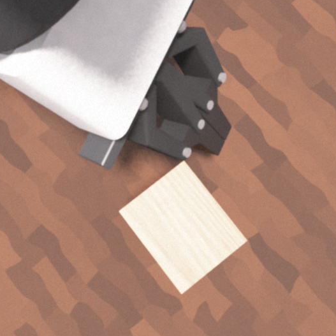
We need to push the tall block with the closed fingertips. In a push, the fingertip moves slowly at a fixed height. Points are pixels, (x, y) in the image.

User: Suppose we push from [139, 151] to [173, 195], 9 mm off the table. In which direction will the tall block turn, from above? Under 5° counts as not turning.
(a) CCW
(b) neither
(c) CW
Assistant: c
